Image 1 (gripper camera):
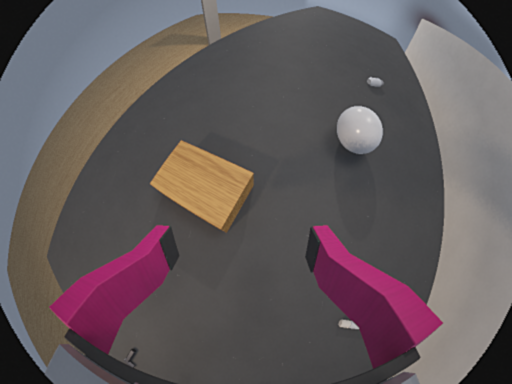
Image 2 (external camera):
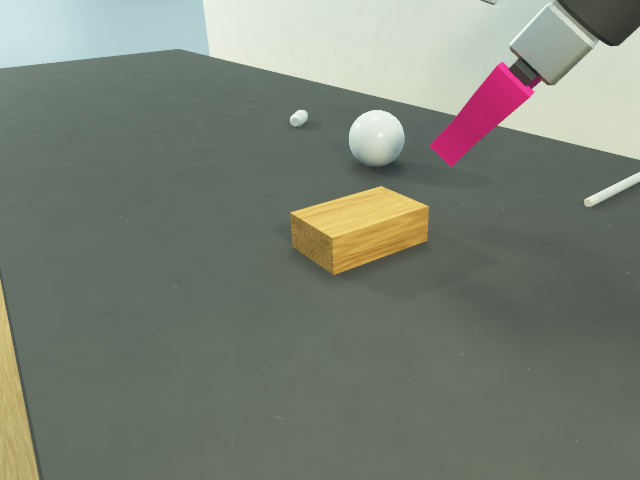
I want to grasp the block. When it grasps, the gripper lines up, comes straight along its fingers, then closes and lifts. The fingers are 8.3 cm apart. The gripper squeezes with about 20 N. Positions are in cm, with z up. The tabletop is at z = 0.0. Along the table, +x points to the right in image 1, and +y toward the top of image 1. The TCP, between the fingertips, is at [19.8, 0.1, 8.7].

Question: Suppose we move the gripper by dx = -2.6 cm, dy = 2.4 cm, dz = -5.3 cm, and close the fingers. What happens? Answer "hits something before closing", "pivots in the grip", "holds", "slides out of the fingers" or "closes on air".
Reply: slides out of the fingers

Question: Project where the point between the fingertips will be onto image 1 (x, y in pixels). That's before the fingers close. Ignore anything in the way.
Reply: [217, 220]

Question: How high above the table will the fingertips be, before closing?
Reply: 3.4 cm
